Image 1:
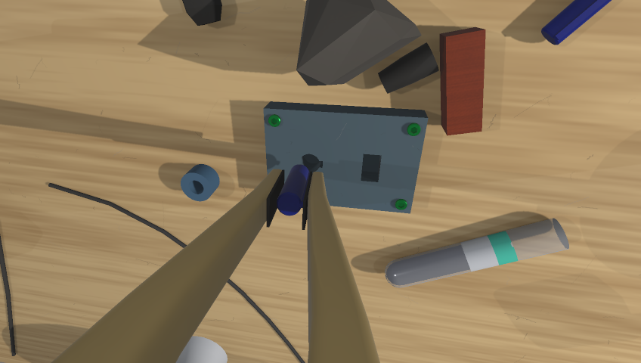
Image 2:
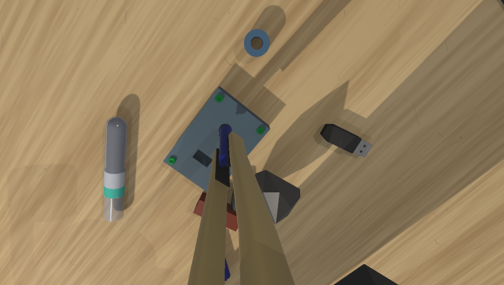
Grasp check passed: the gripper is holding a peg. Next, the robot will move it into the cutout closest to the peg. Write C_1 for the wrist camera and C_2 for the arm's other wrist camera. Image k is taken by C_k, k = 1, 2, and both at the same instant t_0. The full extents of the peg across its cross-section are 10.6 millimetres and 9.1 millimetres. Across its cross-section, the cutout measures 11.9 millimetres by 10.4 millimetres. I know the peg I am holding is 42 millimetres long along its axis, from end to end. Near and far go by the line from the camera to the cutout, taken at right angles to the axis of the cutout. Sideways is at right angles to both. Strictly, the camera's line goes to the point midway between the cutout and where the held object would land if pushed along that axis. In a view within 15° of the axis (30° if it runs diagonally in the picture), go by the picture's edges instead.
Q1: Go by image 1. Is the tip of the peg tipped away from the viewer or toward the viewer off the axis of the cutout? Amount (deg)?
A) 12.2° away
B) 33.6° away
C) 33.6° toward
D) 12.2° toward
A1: A
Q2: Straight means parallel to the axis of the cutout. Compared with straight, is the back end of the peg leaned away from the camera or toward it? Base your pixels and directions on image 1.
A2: Toward the camera
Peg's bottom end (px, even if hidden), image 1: [299, 173]
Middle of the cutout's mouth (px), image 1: [309, 163]
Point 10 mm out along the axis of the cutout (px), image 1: [306, 172]
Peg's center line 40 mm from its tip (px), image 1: [289, 203]
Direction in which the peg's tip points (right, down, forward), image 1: [0.06, -0.30, 0.95]
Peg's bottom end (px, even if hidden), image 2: [226, 130]
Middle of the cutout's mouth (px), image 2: [225, 130]
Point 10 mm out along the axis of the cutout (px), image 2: [224, 133]
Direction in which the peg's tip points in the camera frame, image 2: [-0.07, -0.48, 0.87]
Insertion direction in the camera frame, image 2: [0.02, -0.30, 0.95]
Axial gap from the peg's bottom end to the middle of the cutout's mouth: 11.0 mm
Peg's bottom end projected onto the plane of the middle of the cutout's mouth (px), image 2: [227, 127]
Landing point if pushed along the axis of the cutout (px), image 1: [303, 163]
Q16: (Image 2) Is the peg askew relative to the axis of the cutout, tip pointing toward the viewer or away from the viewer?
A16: Toward
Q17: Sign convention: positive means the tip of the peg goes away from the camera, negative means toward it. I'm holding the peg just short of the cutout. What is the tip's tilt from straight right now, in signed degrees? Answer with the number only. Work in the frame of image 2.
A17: -8.5
